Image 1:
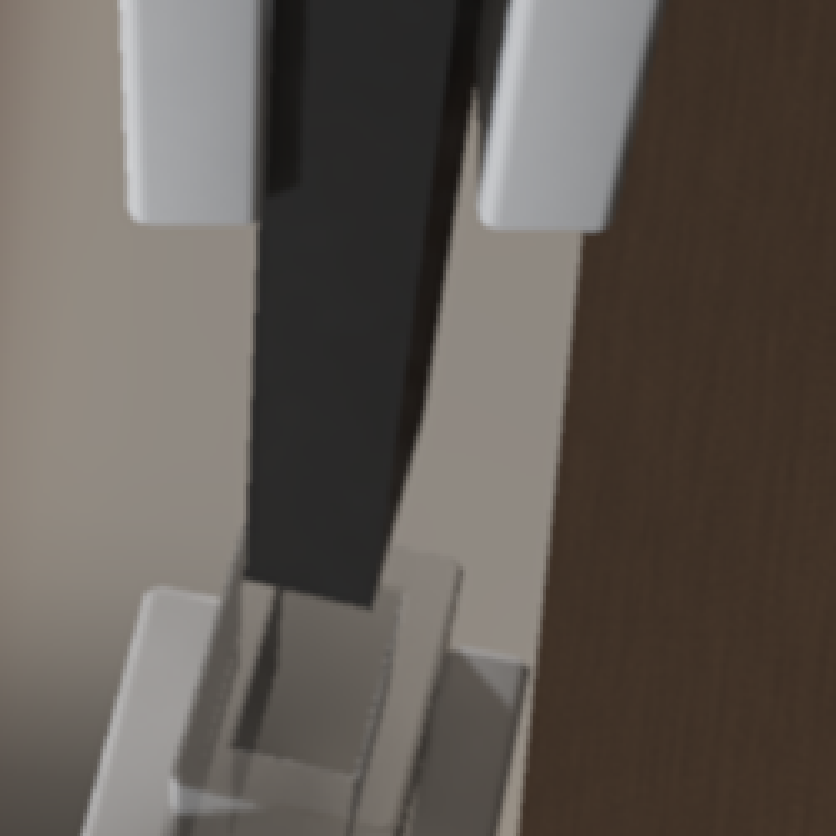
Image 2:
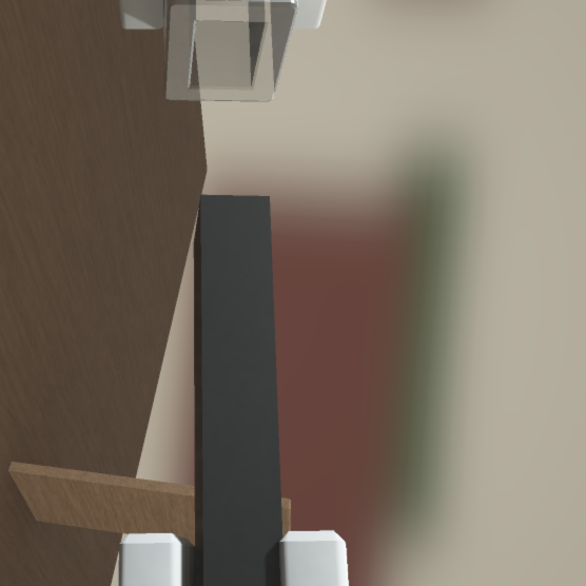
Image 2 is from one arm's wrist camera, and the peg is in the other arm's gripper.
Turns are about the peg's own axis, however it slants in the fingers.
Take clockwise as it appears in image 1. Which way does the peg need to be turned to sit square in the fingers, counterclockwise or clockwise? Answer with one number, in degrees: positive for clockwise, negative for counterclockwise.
-14
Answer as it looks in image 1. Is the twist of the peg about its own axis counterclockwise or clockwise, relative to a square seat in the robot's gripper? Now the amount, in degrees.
clockwise, 14°
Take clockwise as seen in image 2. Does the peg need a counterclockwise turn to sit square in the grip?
yes
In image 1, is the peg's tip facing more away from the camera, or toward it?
away
